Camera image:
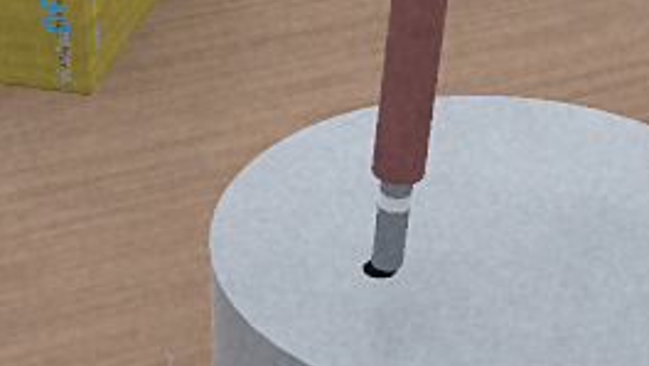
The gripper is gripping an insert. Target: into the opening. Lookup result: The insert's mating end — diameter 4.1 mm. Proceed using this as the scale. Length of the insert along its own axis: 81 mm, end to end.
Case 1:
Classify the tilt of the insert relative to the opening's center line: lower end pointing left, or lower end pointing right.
left

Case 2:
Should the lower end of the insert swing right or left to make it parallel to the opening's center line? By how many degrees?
right, 4°

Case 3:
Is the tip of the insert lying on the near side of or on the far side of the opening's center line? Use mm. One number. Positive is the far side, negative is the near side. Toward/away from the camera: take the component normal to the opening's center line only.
-4.5

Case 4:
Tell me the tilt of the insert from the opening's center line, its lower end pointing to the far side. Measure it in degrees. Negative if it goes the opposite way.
1

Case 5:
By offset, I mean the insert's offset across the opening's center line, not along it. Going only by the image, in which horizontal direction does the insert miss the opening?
Rightward

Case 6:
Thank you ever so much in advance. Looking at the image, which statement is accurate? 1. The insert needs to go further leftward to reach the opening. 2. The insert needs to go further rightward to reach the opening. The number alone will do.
1

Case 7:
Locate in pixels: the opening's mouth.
[379, 268]

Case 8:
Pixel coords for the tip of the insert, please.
[387, 262]

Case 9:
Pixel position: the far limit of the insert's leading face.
[387, 253]

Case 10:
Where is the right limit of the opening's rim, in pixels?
[397, 269]

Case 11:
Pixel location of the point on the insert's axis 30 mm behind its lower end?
[412, 57]

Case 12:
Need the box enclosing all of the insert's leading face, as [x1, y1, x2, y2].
[371, 253, 402, 271]

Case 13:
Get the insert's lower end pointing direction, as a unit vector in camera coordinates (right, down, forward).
[-0.08, 0.80, 0.59]

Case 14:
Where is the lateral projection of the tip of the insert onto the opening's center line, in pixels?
[380, 243]

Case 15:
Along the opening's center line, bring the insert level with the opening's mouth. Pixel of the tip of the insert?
[386, 288]
